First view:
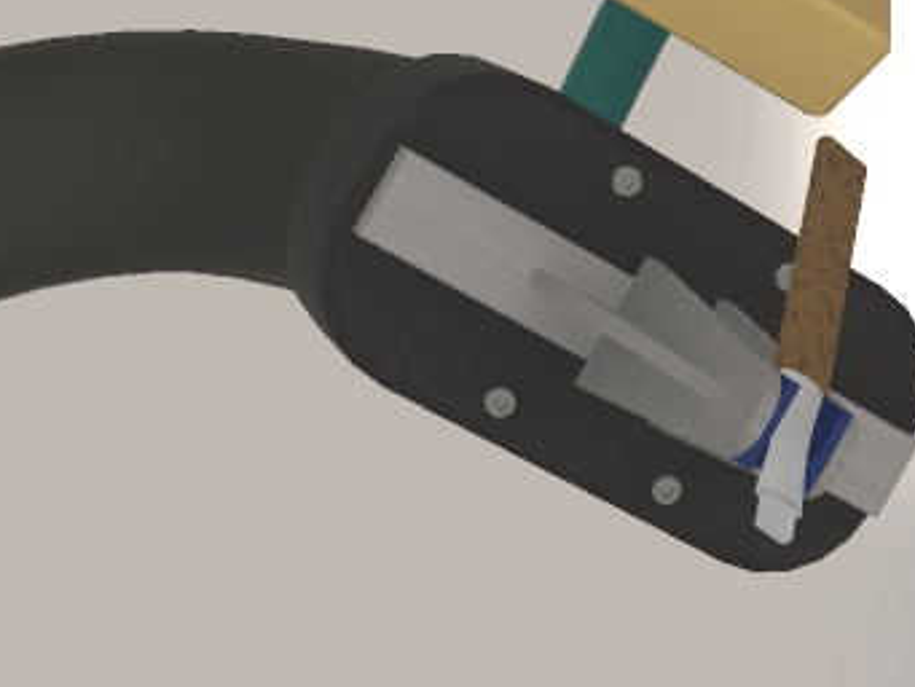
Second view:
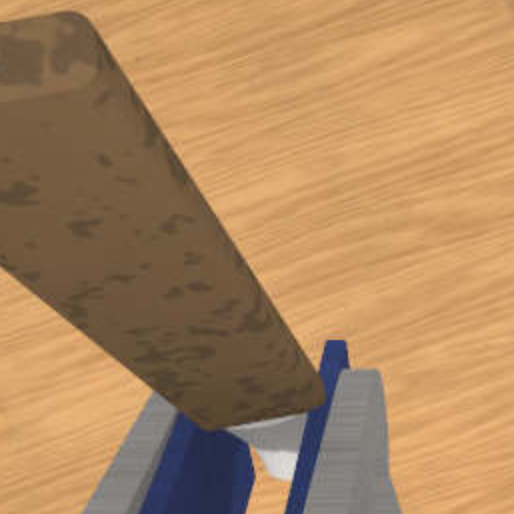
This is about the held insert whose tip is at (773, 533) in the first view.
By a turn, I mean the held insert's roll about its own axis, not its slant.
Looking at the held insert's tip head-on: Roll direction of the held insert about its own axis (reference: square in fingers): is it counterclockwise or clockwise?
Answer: Clockwise
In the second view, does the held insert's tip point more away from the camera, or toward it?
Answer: Away
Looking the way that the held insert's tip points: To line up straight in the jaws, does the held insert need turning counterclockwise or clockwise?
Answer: Clockwise
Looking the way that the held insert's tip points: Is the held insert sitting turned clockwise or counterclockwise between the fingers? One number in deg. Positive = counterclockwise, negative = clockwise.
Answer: 10
